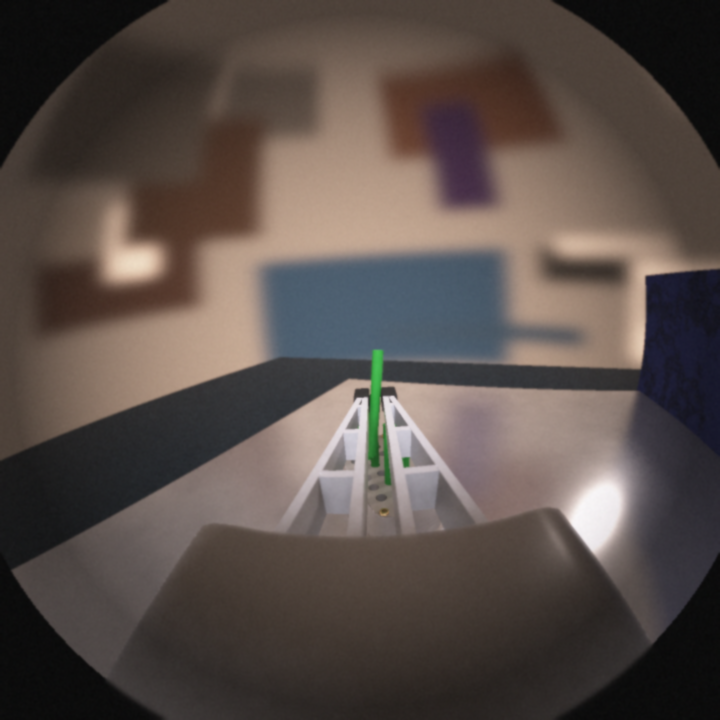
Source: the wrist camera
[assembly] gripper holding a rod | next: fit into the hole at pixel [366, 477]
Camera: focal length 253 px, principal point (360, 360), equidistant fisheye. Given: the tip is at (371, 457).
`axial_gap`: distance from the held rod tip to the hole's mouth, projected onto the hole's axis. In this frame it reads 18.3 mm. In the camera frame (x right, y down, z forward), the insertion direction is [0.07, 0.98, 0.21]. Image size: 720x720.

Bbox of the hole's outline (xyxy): [361, 474, 372, 480]
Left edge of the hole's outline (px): (361, 478)
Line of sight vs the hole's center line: 51°
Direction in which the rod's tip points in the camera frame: [-0.05, 0.99, 0.10]
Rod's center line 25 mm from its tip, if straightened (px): (369, 425)
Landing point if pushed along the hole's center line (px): (372, 478)
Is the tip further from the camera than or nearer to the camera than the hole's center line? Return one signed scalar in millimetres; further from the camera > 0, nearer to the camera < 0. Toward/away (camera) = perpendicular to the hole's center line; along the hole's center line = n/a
-1.2
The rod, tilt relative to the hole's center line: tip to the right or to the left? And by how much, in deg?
7° left
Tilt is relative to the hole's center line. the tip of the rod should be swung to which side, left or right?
right
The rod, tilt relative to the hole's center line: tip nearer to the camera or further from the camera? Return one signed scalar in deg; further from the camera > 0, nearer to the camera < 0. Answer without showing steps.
-7
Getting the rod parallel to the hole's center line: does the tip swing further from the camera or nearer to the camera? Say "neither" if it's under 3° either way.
Further
